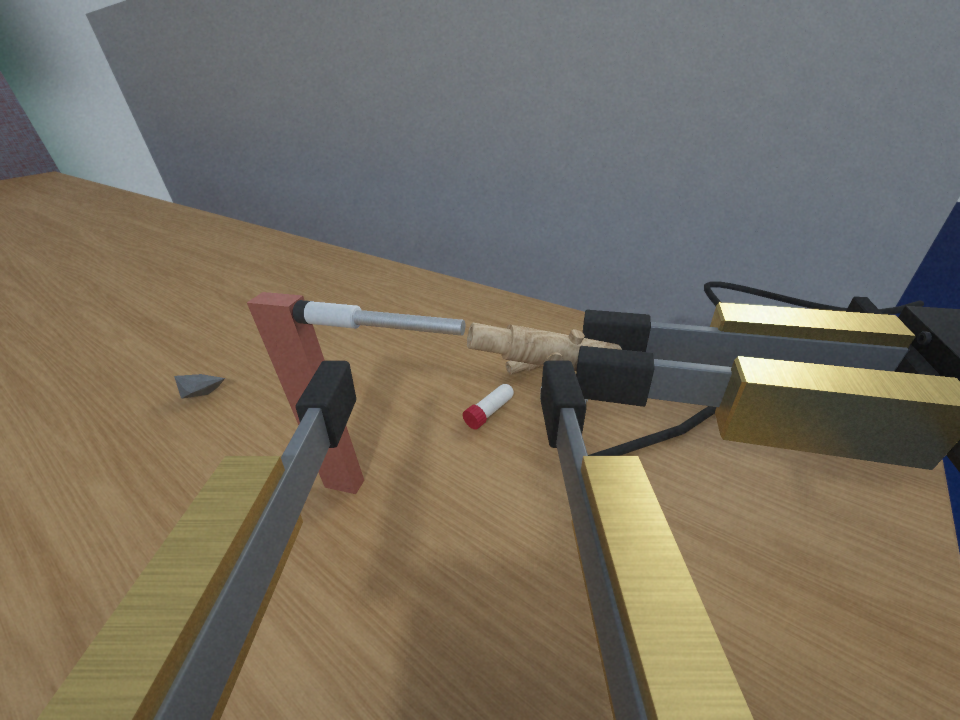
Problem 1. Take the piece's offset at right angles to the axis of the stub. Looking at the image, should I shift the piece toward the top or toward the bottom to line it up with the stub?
Shift it toward the top of the image.
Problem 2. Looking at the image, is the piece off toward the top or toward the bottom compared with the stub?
It's off toward the bottom of the image.
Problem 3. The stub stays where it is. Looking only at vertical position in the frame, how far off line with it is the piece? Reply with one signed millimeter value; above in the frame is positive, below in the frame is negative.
-3 mm
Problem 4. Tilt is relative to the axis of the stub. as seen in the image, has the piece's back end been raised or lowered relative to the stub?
it's been lowered.
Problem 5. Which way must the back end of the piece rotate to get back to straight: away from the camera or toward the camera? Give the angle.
Toward the camera, 29.1°
